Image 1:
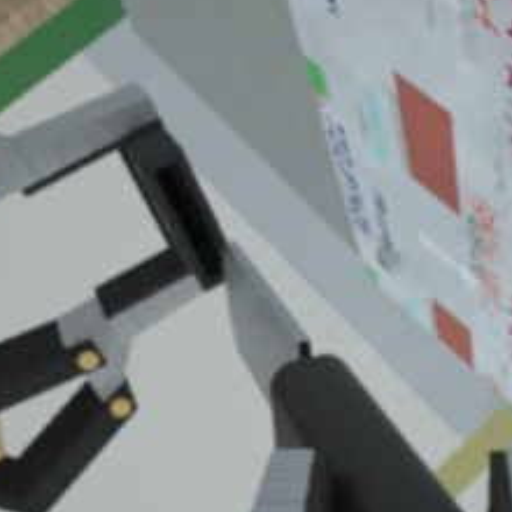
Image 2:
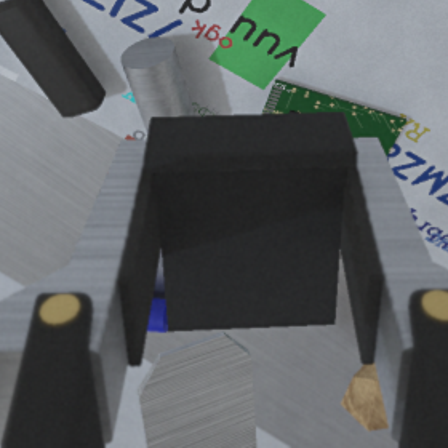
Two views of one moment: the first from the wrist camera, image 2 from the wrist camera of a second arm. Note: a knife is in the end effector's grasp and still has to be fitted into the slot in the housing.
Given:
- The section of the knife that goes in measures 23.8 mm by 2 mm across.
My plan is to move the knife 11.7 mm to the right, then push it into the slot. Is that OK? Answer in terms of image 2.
Not yet. Swing the knife's rear end 2° to the left, pivoting on its tip. Roll it 19° anticlockwise, as seen from its rear end. Then make that move, and guide it straight in.
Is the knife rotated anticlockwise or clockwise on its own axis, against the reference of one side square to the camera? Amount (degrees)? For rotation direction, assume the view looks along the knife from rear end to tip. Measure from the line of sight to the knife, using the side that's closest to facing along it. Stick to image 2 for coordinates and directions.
Clockwise, 12°
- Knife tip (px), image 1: [227, 283]
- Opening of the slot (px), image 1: [193, 223]
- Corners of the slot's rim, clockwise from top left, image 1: [152, 172], [177, 160], [231, 270], [209, 281]
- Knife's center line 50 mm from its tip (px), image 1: [293, 384]
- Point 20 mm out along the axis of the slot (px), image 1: [216, 254]
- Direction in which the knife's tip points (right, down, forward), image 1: [-0.36, -0.40, 0.85]
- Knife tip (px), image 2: [192, 344]
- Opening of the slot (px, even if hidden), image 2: [250, 308]
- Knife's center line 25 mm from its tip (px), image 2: [201, 428]
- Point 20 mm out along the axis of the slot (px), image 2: [251, 379]
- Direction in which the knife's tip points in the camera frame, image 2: [-0.04, -0.91, -0.41]
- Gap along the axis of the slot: 9.2 mm
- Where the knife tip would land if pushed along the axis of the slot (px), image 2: [190, 310]
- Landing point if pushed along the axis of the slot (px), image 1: [217, 268]
